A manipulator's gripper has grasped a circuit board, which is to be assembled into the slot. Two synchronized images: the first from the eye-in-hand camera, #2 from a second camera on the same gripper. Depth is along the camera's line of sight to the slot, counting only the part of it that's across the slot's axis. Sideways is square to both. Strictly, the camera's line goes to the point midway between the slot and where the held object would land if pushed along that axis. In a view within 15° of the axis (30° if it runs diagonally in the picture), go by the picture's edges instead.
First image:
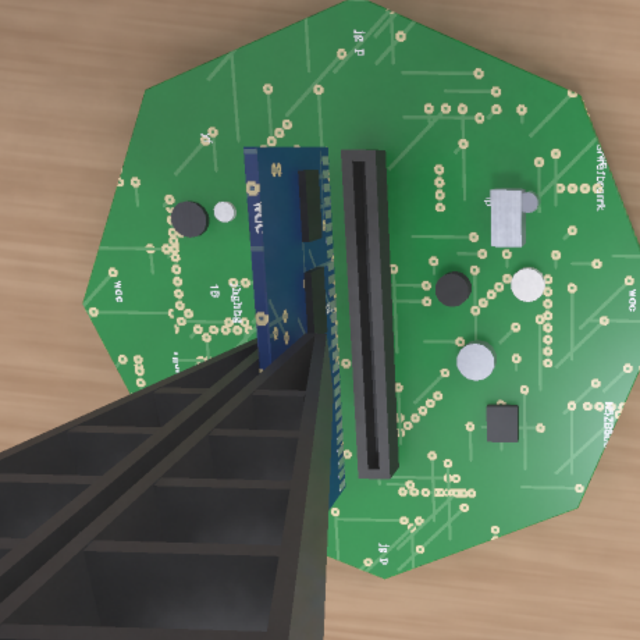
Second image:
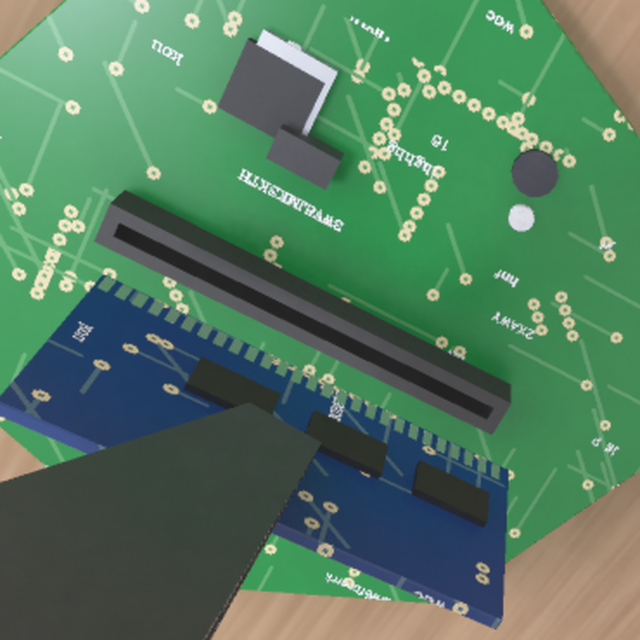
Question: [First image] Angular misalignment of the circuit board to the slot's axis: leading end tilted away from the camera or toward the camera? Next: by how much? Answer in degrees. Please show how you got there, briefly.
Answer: If it were straight, the circuit board would be seen about 20° from end-on
It's seen about 18° from end-on
Its rear end leans 20 - 18 = 2° toward the camera, so its leading end points away from the camera
Final answer: Away, 2 degrees
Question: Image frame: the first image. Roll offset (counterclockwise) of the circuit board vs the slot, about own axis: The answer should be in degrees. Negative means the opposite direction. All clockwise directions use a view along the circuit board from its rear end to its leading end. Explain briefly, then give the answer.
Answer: Across its leading end, its midline runs from [323, 152] to [340, 482]
Matched to the slot, that would run from [322, 152] to [341, 482]
So it's rolled about 0°
Final answer: 0
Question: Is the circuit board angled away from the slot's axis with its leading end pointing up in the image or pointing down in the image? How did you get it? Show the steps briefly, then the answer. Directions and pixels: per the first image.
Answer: Leading end at [332, 324]
10 mm back along its center line: [315, 335]
If it were straight, that would be at [312, 335]
The difference has a component of 1.9 px down in the image
At about 6.81 px/mm, that's 1.9 / 6.81 = 0.3 mm
Its rear end leans asin(0.3 / 10) = 2° that way, so its leading end points up in the image
Final answer: Up
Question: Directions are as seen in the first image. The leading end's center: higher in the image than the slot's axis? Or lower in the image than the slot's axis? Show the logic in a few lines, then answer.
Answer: Leading end at [332, 324], slot at [366, 321]
Gap along the axis ≈ 17.5 mm
Pushed straight in, it lands at [362, 306]
Its miss has a component of 14.3 px up in the image
Scale that way ≈ 5.73 px/mm
Offset = 14.3 / 5.73 = 2.5 mm
Final answer: Higher
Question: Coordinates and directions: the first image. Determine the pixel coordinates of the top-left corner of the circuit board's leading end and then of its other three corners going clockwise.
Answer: [318, 152], [328, 152], [345, 482], [336, 482]
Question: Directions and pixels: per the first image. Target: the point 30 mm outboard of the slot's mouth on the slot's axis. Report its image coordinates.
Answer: [311, 356]
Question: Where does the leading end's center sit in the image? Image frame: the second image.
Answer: [316, 382]
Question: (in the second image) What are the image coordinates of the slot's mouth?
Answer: [313, 326]
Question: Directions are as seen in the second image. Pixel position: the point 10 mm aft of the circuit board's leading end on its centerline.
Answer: [303, 418]
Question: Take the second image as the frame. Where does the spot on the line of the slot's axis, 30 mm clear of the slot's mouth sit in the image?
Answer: [279, 418]
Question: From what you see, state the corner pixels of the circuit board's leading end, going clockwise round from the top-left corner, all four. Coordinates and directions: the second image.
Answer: [110, 276], [503, 466], [498, 475], [105, 287]
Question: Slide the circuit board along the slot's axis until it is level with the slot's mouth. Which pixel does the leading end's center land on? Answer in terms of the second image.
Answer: [332, 332]
